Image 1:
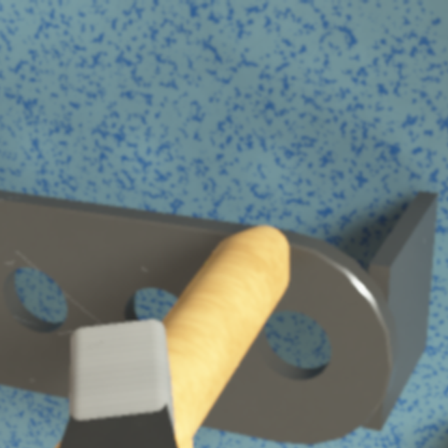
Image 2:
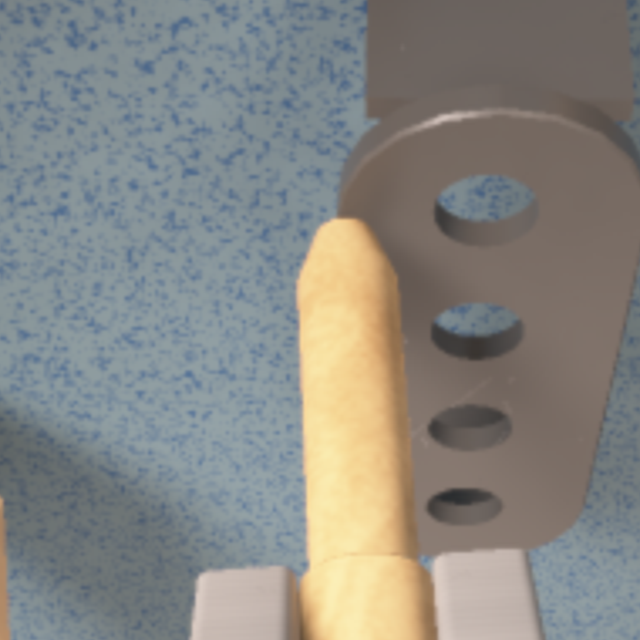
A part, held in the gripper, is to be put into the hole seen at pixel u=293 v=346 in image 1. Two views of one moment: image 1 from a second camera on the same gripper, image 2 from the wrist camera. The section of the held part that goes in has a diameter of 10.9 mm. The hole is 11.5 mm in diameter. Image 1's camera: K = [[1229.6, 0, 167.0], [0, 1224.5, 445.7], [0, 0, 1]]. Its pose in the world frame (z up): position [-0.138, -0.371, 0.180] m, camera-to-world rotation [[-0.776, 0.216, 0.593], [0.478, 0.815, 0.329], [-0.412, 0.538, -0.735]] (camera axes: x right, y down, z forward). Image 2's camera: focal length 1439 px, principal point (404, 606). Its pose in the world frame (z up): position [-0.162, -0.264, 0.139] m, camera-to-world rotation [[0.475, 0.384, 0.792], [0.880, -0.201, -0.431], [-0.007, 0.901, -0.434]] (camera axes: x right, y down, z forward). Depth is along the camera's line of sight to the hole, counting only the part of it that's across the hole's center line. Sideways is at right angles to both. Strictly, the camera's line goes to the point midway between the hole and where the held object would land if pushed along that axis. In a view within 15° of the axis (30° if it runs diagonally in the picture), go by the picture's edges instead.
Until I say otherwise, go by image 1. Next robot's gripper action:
Swing the part's back end 3° to the left and 3° nearer to the camera, pivoting on its tip. Shift the part 12 mm to the right and 11 mm further from the camera. Then push it straight in.
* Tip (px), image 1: (266, 246)
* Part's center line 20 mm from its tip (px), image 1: (214, 322)
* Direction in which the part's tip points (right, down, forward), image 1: [0.39, -0.60, 0.70]
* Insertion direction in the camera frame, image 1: [0.41, -0.54, 0.74]
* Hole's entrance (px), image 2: (486, 212)
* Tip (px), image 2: (345, 238)
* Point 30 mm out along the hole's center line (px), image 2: (491, 447)
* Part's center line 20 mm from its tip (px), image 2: (353, 385)
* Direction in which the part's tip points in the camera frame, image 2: [-0.07, -0.89, 0.45]
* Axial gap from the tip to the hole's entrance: 0 mm
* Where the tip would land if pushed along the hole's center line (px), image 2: (345, 235)
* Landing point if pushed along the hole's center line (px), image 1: (267, 245)

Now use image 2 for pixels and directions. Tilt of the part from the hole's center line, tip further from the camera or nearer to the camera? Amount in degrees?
1° further
